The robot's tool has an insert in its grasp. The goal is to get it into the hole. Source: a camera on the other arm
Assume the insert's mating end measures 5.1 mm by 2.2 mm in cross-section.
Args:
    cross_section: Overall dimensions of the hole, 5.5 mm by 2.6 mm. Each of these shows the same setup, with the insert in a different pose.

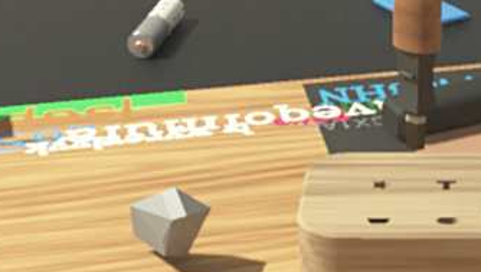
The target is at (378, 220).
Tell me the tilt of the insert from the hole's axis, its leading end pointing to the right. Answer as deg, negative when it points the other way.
-2
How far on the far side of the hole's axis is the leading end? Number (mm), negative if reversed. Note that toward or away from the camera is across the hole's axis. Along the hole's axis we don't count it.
1.0
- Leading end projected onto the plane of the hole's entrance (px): (414, 218)
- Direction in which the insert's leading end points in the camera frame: [-0.01, 0.90, 0.43]

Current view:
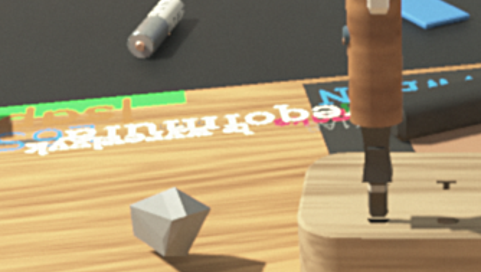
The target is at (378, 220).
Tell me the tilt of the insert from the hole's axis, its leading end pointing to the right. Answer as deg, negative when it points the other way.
0
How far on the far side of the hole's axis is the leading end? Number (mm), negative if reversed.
0.0
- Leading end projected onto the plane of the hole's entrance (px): (378, 220)
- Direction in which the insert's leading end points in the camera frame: [0.02, 0.89, 0.45]

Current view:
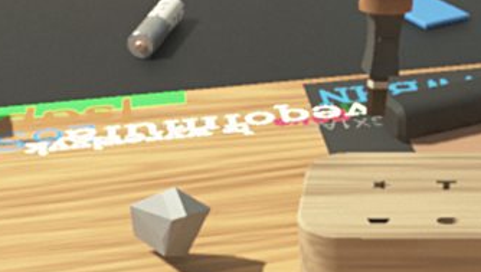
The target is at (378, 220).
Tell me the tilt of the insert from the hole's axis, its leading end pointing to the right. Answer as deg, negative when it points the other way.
-6
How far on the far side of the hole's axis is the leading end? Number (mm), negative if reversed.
0.0
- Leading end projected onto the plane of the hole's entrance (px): (378, 220)
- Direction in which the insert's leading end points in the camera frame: [-0.08, 0.92, 0.39]
